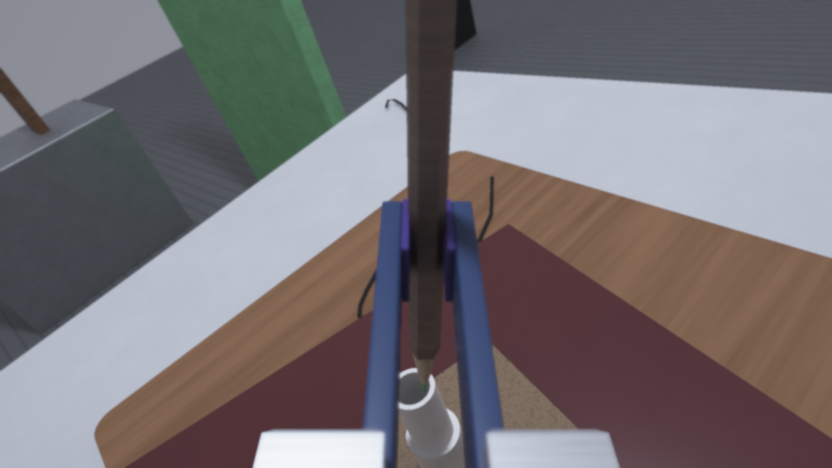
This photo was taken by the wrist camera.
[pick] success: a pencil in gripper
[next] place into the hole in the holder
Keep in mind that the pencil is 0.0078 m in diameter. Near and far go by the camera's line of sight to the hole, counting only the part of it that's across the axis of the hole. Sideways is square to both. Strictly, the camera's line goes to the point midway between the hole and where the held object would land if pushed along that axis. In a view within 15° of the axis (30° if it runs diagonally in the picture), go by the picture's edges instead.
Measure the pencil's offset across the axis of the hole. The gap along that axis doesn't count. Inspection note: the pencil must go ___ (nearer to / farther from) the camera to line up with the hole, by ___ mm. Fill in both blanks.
Farther from, 6.2 mm

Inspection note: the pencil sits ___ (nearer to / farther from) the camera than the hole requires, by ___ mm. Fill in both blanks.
Nearer to, 6.2 mm

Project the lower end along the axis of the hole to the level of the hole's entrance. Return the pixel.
(428, 400)

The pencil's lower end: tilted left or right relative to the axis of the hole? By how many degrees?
14° left

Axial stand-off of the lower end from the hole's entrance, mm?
4.8 mm

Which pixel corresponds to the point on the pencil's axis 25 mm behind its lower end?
(425, 331)

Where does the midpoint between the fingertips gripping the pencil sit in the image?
(426, 225)

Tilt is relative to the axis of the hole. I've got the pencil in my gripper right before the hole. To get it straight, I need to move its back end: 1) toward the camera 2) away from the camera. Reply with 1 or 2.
2

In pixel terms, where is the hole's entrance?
(412, 388)

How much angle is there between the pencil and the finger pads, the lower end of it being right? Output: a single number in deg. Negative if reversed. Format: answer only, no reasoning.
0
